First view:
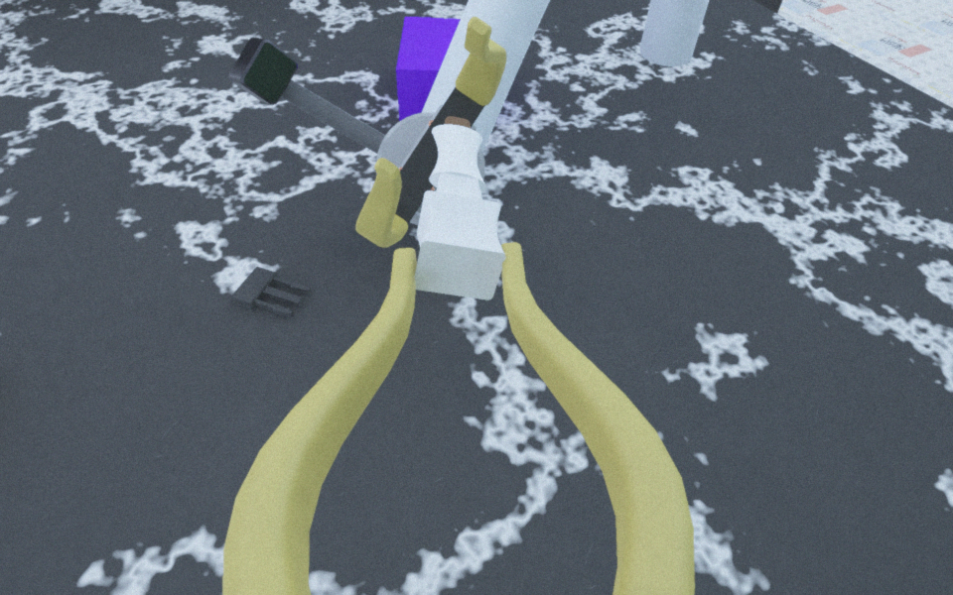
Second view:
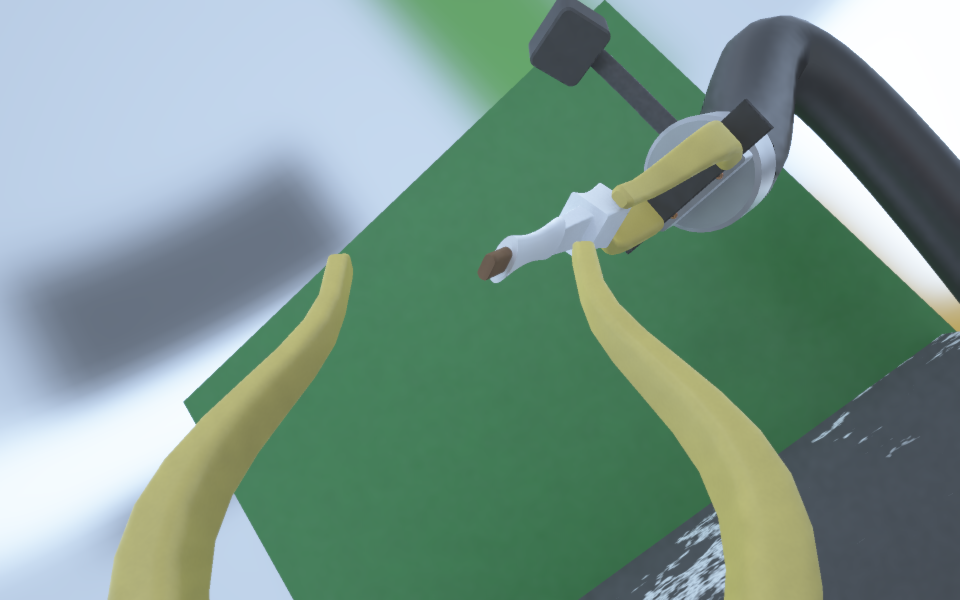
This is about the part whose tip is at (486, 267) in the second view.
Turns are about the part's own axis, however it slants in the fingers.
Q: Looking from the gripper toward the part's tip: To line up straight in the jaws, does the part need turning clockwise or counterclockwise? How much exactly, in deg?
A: Counterclockwise, 15 degrees

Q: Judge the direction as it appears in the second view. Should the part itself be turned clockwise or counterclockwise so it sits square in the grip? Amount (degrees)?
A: Clockwise, 15 degrees

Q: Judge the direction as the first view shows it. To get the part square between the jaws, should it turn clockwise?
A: No
